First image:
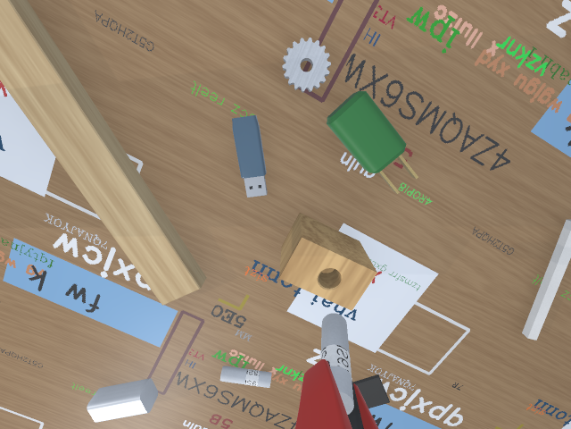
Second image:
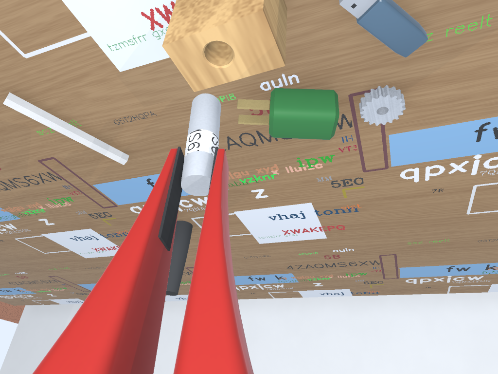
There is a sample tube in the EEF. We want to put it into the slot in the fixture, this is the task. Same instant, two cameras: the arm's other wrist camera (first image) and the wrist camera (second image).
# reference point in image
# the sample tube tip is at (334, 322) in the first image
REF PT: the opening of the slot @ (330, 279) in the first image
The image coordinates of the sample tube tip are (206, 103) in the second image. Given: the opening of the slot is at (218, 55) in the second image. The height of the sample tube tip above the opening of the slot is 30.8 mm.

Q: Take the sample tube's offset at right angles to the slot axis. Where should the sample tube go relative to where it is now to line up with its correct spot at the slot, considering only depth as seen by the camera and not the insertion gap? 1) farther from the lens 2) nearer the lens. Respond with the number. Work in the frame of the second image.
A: 1
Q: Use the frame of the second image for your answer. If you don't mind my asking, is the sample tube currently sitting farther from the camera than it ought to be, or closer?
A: closer
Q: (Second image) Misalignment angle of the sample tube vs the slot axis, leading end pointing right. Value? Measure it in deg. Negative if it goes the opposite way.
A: -3
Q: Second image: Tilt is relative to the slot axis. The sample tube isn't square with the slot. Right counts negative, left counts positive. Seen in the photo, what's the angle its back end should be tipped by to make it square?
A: 3°
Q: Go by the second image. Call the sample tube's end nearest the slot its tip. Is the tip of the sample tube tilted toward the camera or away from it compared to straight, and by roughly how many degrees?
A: Away from the camera, 6°
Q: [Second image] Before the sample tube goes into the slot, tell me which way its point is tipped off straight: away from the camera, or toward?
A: Away
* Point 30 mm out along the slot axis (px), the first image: (339, 316)
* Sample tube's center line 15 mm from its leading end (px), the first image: (334, 349)
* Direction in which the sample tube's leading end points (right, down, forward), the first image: [0.14, -0.31, 0.94]
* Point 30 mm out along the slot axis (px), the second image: (209, 108)
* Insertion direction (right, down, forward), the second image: [0.08, -0.85, 0.52]
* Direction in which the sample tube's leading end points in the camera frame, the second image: [0.00, -0.80, 0.60]
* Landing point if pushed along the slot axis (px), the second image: (216, 48)
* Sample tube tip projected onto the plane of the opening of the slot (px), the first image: (325, 283)
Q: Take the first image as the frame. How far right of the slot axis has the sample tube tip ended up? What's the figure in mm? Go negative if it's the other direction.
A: -2.6
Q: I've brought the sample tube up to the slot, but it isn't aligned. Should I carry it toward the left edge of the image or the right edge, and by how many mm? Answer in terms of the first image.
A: The right edge, 2.6 mm
